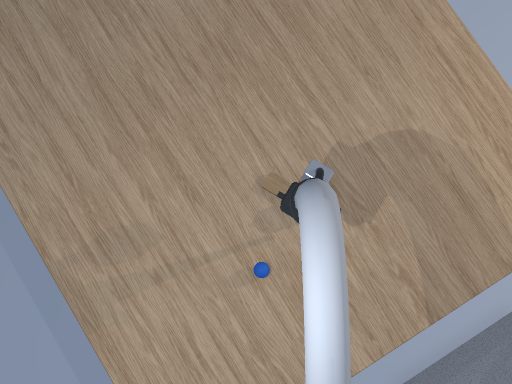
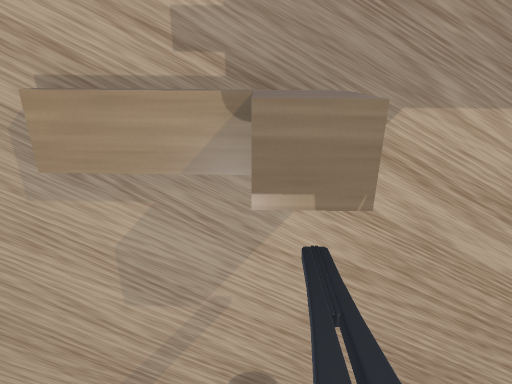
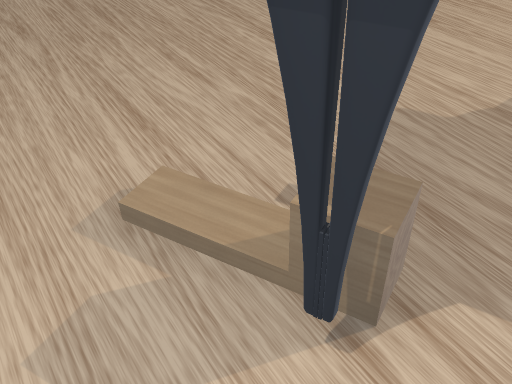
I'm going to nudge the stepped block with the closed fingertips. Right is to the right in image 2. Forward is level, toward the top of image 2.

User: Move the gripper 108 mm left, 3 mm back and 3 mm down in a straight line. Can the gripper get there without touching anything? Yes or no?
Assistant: Yes
